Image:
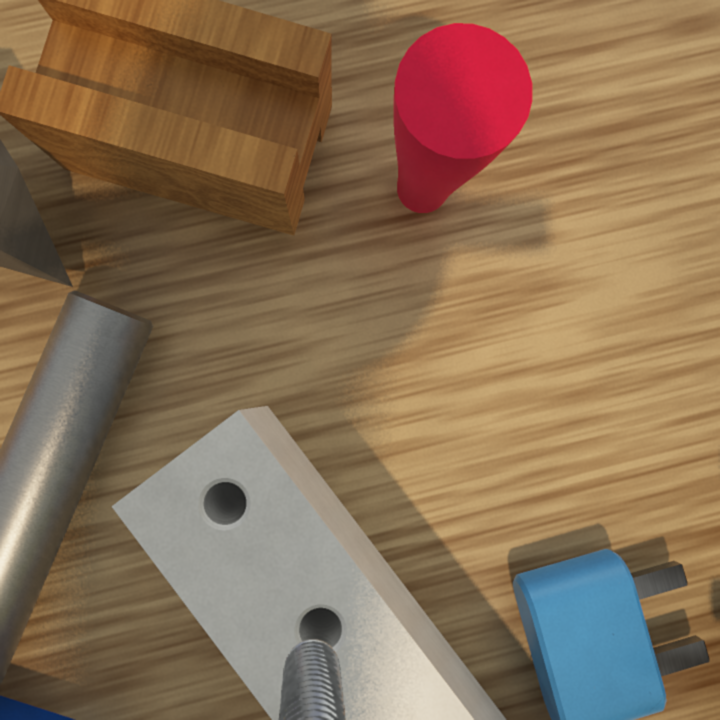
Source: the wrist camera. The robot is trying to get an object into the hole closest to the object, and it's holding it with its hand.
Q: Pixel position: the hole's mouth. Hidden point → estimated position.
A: (320, 631)
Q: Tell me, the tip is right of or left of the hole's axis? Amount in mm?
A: left, 1 mm
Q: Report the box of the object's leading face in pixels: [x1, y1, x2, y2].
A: [284, 638, 339, 695]
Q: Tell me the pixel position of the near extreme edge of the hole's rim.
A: (321, 609)
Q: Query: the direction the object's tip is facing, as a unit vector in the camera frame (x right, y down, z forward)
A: [-0.07, 0.07, 0.99]
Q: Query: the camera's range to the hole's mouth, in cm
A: 14.7 cm
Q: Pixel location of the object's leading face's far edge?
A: (310, 695)
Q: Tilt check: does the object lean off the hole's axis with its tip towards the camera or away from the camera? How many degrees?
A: away, 1.2 degrees
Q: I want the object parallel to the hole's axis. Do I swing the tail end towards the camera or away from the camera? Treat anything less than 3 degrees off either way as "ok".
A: ok
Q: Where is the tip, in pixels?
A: (312, 666)
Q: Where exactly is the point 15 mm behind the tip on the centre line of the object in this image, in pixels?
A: (312, 716)
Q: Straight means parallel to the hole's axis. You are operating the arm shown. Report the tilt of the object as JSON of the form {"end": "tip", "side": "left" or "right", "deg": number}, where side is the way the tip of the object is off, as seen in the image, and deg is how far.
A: {"end": "tip", "side": "left", "deg": 1.8}
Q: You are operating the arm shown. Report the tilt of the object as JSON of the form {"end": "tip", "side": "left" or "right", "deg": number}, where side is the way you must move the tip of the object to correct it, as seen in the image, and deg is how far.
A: {"end": "tip", "side": "right", "deg": 1.8}
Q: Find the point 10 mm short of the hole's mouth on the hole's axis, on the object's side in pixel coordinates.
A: (319, 649)
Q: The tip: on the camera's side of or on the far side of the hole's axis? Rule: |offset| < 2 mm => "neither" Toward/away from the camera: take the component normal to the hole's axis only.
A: camera's side
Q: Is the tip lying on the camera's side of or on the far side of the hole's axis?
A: camera's side
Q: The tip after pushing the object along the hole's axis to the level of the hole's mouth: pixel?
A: (318, 581)
